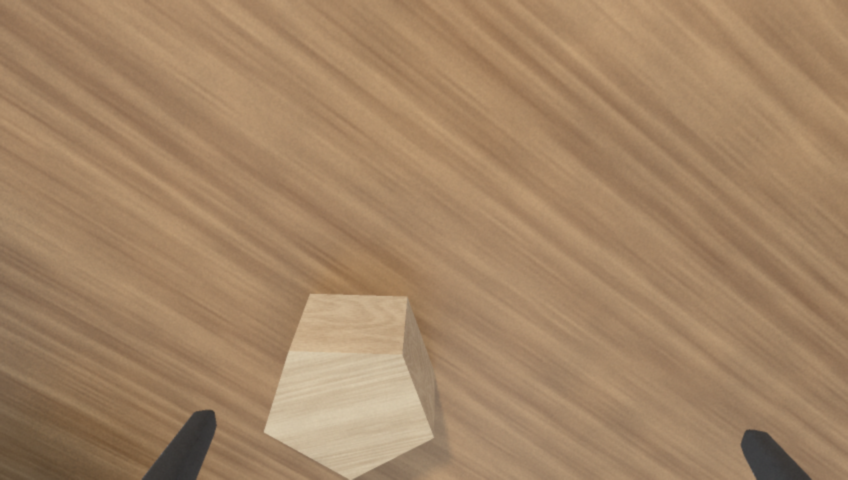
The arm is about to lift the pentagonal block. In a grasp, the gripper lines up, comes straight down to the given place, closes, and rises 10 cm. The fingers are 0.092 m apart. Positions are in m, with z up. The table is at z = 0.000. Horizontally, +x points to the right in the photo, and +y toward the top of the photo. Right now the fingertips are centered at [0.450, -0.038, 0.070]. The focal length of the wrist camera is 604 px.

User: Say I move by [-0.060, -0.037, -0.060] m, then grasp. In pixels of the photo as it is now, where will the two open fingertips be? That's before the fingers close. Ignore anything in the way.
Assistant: [100, 369] and [413, 381]

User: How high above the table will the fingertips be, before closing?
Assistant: 0.009 m

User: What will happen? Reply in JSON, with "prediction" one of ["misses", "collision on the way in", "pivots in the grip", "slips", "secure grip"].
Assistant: {"prediction": "collision on the way in"}
